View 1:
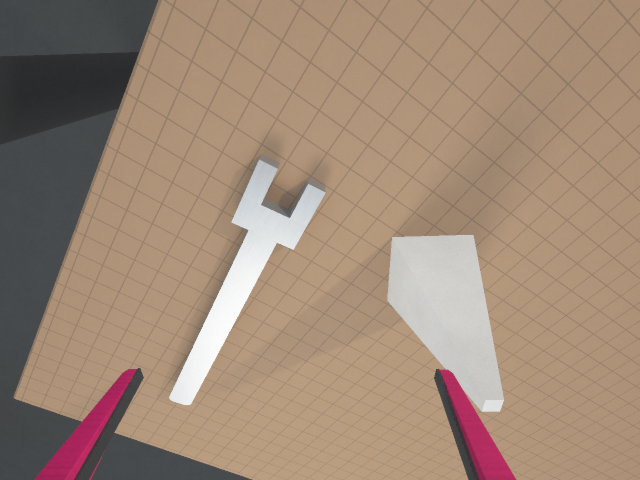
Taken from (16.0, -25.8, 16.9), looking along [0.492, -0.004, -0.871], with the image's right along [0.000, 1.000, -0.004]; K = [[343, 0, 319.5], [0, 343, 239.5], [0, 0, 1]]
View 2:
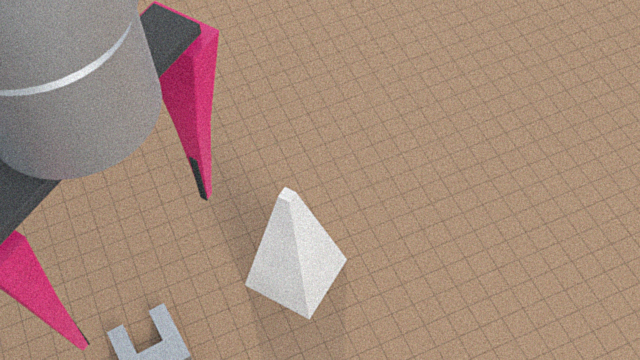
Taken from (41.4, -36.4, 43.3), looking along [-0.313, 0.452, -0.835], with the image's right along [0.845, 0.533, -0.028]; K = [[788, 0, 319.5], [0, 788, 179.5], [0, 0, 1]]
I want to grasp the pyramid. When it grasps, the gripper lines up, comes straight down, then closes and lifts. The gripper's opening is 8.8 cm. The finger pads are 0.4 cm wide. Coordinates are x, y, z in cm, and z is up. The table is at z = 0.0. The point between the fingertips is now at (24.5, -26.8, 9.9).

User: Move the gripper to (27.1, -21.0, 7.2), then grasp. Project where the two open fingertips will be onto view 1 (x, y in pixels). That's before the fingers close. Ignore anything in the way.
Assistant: (332, 360) and (548, 360)

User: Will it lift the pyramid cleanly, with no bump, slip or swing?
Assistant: Yes
